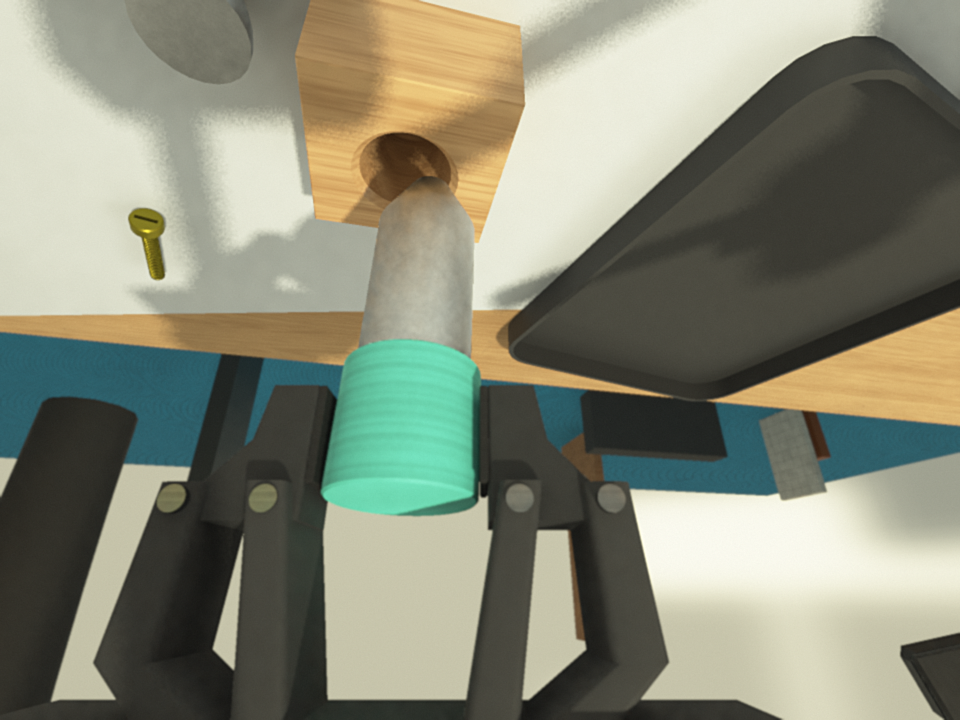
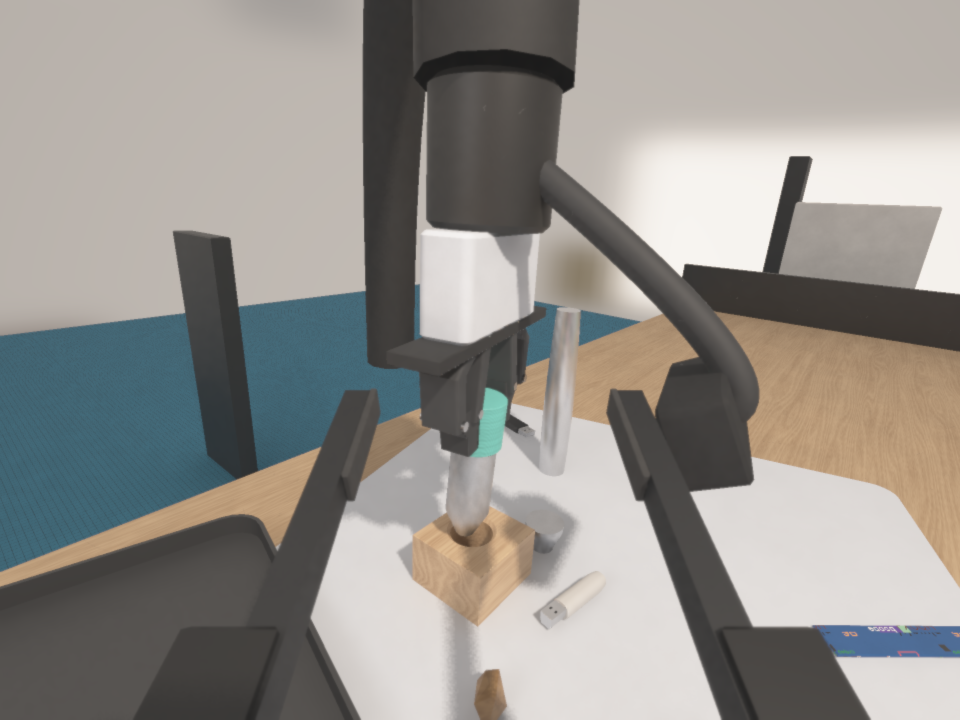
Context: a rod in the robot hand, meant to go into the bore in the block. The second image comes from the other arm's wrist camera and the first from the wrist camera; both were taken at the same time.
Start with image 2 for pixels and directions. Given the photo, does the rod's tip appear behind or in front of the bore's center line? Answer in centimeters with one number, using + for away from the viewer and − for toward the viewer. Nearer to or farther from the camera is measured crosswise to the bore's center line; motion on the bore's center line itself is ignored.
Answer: -0.60
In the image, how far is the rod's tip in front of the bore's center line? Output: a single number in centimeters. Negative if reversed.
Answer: 0.60
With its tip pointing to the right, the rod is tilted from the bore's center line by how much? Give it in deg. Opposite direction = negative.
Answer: -3
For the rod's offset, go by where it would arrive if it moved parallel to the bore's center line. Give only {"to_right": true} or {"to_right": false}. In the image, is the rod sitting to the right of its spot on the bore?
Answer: {"to_right": false}
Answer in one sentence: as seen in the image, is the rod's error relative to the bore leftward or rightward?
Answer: Its error is leftward.
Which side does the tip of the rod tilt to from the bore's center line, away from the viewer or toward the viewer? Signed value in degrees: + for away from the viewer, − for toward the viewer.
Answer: 1
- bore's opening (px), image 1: (405, 177)
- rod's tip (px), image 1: (430, 192)
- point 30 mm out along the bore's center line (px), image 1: (396, 266)
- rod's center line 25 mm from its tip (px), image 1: (424, 263)
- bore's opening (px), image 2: (471, 529)
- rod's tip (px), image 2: (464, 530)
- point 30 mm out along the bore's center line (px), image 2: (473, 485)
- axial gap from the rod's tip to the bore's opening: 0.45 cm
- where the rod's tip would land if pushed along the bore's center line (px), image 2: (464, 536)
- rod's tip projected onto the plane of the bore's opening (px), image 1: (431, 180)
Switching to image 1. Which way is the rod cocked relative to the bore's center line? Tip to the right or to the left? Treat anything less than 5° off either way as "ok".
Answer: ok
